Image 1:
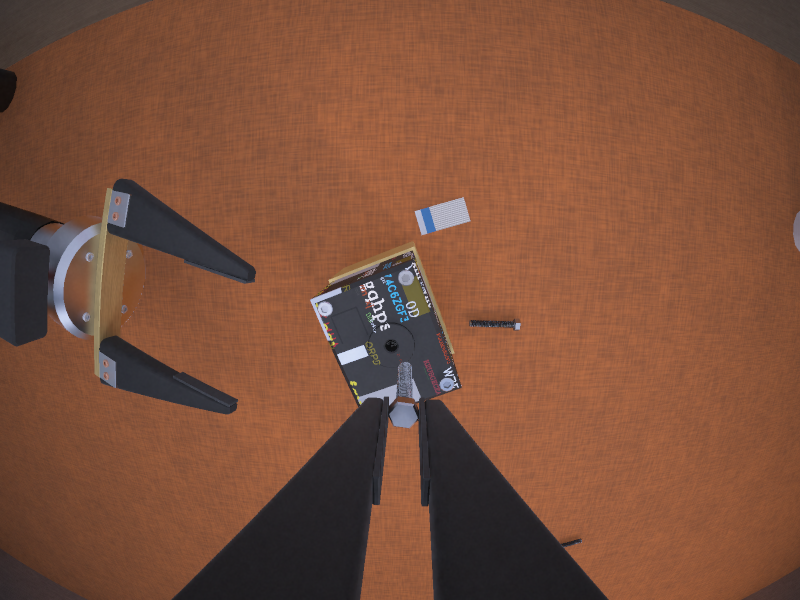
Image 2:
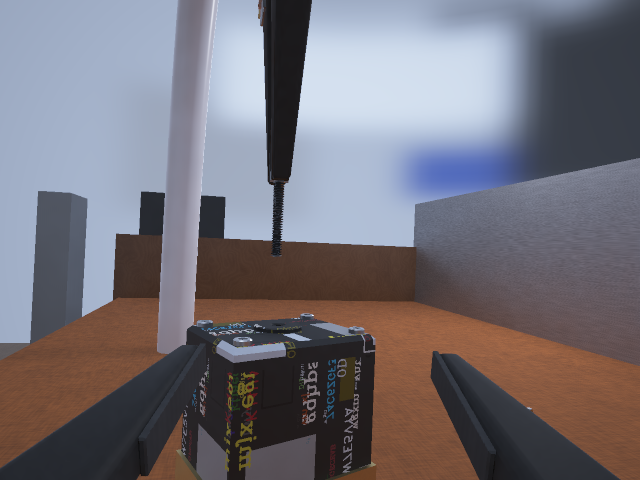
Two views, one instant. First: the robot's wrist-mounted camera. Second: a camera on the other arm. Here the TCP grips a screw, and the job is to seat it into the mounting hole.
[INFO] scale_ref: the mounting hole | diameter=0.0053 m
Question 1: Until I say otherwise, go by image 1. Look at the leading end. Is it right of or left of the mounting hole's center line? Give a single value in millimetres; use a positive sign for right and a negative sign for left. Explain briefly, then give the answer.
Leading end at (405, 368), mounting hole at (391, 346)
Gap along the axis ≈ 27.4 mm
Pushed straight in, it lands at (405, 344)
Its miss has a component of 14.3 px right
Scale that way ≈ 2.39 px/mm
Offset = 14.3 / 2.39 = 6.0 mm
=> 6.0
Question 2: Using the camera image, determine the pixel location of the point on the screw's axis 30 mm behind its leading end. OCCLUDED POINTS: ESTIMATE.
(403, 406)
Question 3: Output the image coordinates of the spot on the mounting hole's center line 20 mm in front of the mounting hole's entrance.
(388, 363)
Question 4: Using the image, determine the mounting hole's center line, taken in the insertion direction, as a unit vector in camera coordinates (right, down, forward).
[0.02, -0.20, 0.98]
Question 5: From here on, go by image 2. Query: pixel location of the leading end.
(276, 256)
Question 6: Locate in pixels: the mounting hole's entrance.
(277, 324)
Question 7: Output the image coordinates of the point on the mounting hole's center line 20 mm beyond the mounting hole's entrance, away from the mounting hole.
(279, 275)
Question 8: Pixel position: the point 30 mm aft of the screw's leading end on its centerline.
(279, 185)
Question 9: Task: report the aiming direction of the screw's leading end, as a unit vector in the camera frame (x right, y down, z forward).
[-0.04, 1.00, -0.02]
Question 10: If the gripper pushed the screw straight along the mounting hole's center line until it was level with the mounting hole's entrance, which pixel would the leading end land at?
(273, 321)
